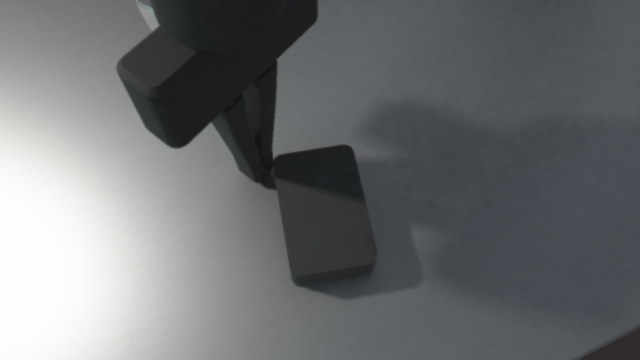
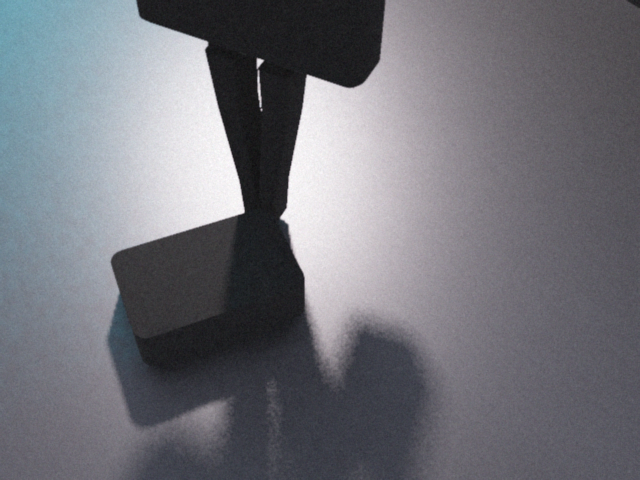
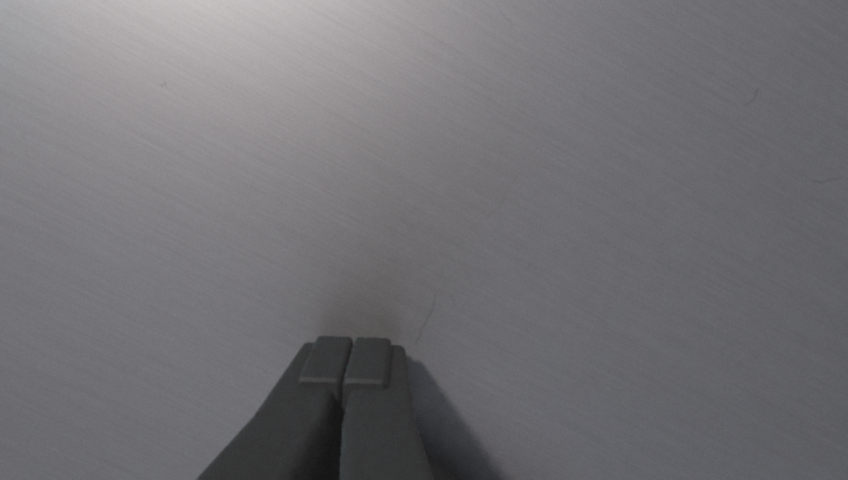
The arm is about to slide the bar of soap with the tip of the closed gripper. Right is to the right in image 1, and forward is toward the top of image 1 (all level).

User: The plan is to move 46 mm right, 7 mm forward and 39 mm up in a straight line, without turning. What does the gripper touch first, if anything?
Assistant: The bar of soap
